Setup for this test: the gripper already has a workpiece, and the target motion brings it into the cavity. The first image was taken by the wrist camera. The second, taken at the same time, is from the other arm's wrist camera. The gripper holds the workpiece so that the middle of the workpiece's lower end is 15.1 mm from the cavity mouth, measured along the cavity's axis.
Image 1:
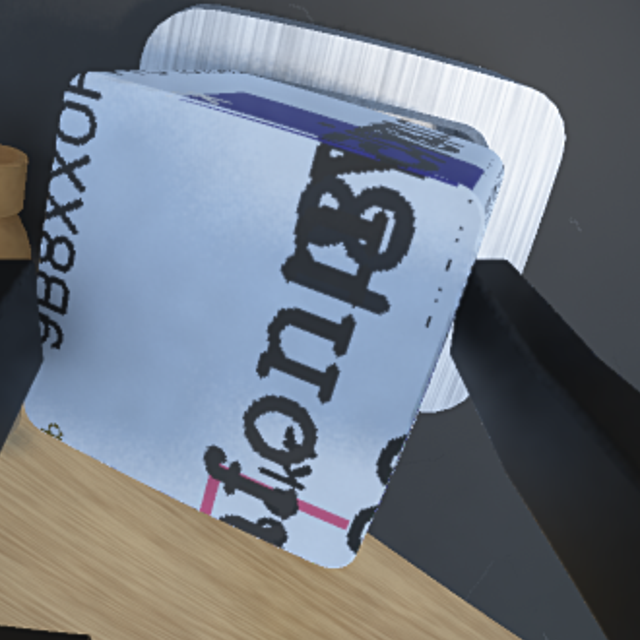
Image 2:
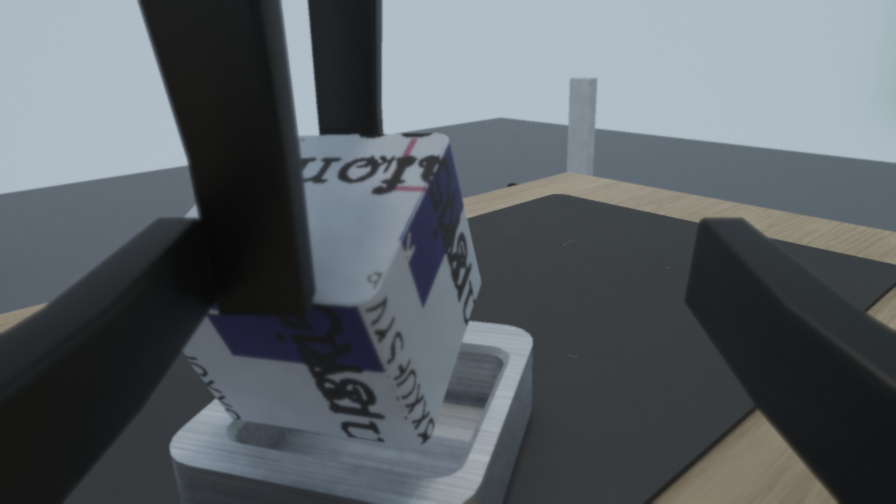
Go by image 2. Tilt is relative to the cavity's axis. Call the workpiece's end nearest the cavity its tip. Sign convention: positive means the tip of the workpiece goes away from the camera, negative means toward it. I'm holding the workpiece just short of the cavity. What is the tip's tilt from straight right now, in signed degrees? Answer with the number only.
20
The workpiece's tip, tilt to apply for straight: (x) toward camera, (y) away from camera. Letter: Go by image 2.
x
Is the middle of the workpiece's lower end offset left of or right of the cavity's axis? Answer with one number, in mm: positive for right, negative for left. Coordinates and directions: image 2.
-4.3
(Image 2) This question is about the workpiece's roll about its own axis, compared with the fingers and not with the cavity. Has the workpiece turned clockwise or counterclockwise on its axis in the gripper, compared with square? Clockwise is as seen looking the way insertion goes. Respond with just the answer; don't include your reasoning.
clockwise
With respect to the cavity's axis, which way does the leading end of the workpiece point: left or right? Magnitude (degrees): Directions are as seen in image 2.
13 degrees right
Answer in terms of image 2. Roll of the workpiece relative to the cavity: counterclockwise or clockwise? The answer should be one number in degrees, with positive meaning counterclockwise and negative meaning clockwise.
-1
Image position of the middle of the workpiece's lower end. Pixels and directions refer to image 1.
(319, 250)
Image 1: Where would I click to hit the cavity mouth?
(315, 242)
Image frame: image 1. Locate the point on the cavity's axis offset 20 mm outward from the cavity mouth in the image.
(324, 280)
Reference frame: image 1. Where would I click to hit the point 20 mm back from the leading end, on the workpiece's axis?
(284, 276)
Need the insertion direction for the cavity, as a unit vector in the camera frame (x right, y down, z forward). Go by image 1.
[0.00, -0.43, 0.90]
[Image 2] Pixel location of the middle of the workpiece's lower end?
(361, 342)
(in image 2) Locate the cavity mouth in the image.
(380, 388)
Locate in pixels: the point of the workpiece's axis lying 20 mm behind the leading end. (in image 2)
(339, 292)
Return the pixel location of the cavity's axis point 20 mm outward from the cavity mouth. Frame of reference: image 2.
(375, 325)
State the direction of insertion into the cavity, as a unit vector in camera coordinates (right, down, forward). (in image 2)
[0.03, 0.94, 0.33]
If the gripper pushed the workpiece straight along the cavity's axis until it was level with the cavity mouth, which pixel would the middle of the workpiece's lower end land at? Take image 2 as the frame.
(365, 389)
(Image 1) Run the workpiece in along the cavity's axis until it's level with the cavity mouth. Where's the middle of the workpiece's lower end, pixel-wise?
(312, 223)
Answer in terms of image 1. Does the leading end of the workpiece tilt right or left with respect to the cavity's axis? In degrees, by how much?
20 degrees right
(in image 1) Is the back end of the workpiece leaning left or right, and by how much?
Left, 20°
